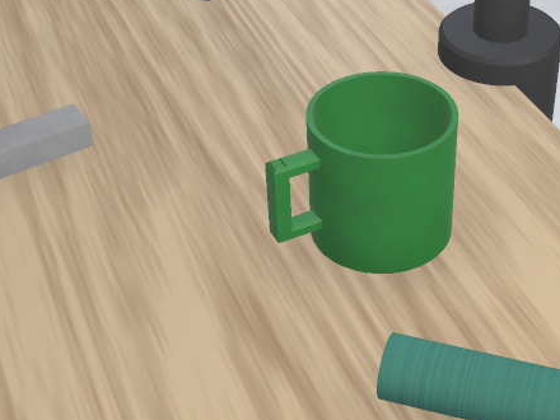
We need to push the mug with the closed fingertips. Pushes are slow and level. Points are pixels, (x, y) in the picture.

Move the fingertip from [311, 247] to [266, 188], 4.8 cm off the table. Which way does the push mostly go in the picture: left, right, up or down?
up

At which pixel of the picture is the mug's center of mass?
[372, 184]

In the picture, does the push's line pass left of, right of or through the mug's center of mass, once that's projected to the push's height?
Left of it

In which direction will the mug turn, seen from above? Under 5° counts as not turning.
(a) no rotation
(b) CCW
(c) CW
c
